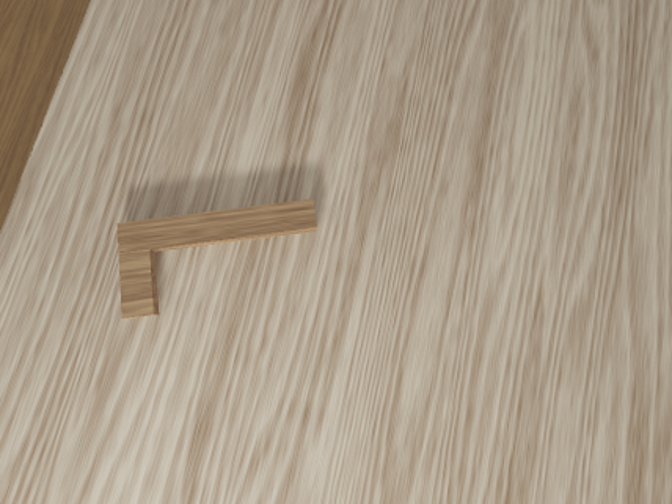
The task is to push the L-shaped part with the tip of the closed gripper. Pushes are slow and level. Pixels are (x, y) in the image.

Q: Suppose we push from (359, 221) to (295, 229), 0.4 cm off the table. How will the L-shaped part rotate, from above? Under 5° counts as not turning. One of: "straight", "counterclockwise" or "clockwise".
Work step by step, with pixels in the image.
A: In the image, it goes mostly left.
The center of mass is at (199, 240).
The push's line passes through the center of mass.
Pushing left, through the center of mass, slides it with almost no turn.
Answer: straight
